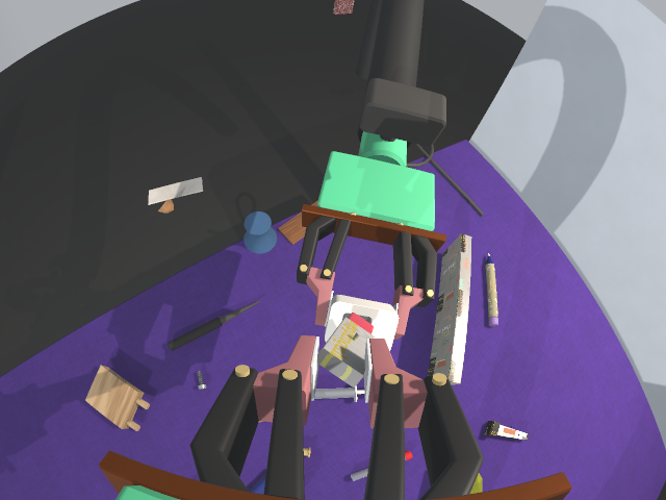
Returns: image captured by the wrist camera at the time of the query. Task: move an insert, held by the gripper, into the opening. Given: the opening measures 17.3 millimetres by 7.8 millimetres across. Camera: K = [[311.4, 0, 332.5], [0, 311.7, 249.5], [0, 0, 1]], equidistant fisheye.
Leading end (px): (360, 322)
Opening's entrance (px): (357, 321)
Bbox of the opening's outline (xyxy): [342, 312, 372, 329]
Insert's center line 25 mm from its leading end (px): (354, 335)
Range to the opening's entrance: 18.3 cm
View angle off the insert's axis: 17°
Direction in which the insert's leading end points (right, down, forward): [0.21, -0.03, 0.98]
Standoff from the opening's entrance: 6.0 mm
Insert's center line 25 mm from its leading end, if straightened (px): (364, 338)
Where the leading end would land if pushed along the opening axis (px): (360, 319)

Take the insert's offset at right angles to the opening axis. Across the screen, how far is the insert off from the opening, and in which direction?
2.0 mm to the right

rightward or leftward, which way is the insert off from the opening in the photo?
rightward

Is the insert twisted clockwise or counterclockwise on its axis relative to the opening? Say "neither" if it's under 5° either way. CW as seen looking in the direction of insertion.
Clockwise

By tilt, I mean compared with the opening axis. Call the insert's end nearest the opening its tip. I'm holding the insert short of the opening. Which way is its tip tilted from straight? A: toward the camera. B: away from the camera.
B

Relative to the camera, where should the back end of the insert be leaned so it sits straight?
Away from the camera

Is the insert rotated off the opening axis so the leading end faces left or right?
Right

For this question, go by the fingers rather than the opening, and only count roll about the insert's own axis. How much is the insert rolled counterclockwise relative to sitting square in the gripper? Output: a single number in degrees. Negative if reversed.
-31
